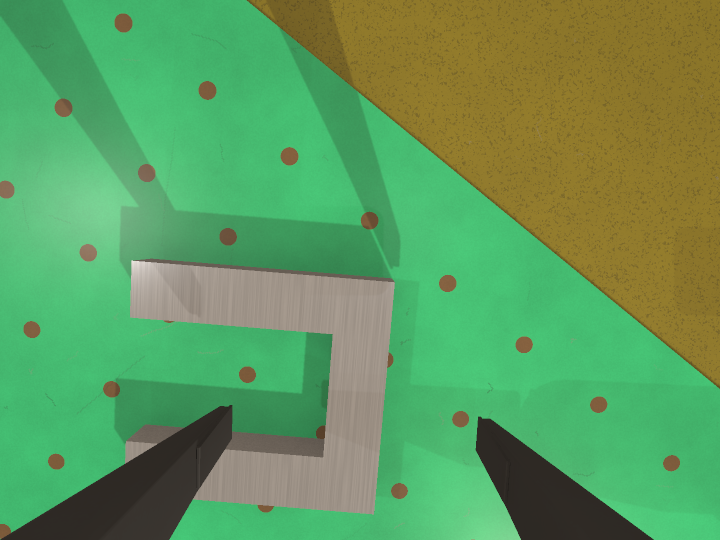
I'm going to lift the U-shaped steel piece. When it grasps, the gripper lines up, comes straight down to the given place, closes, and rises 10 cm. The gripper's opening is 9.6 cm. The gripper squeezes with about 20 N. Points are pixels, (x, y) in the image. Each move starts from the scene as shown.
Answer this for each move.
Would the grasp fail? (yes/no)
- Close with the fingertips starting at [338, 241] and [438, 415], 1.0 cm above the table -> yes
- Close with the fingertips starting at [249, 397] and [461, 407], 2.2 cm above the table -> yes
